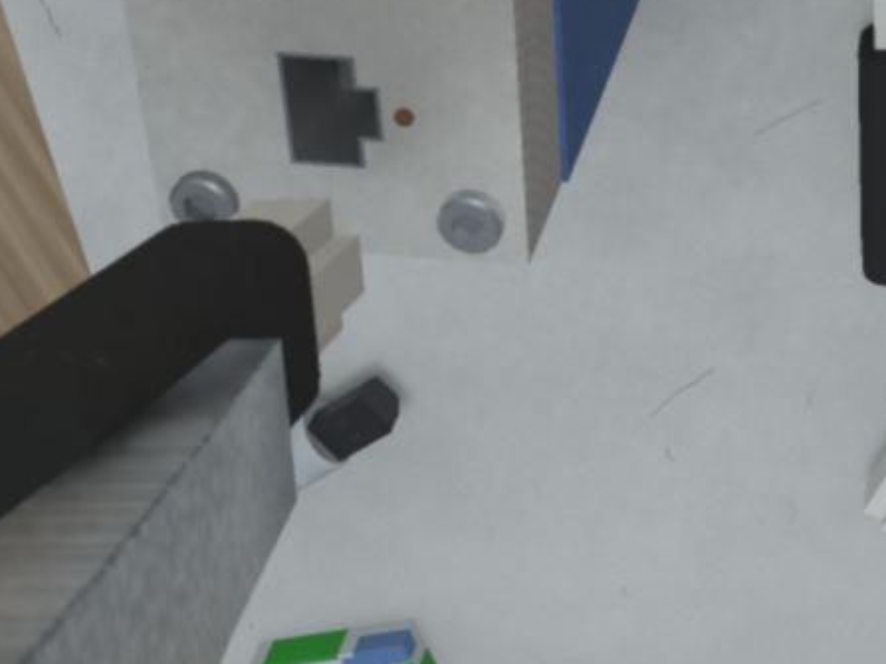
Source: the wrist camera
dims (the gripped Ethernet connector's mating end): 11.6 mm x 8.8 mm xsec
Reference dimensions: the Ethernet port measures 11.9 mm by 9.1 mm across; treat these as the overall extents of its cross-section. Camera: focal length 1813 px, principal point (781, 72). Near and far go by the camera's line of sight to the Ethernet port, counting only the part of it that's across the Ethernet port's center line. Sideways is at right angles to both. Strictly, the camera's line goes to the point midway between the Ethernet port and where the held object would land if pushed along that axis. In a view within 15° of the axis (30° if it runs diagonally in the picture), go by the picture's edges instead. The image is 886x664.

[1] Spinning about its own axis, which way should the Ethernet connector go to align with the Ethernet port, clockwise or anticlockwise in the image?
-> It should go clockwise.
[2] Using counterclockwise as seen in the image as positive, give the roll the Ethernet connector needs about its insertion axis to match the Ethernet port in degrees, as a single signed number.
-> -6
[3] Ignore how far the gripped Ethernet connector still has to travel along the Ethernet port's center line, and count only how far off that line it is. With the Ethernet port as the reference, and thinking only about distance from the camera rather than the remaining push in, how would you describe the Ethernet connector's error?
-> Closer to the camera than the target
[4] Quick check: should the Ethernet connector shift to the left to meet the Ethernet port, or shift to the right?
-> It should shift to the left.
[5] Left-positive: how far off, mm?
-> -5.7 mm
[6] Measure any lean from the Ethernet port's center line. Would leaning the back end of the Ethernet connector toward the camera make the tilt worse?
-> Yes
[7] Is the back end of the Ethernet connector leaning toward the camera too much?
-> Yes
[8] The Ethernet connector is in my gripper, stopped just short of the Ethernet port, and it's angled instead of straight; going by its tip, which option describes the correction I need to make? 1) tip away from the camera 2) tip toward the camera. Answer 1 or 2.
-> 2
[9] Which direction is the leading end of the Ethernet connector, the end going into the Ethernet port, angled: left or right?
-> right
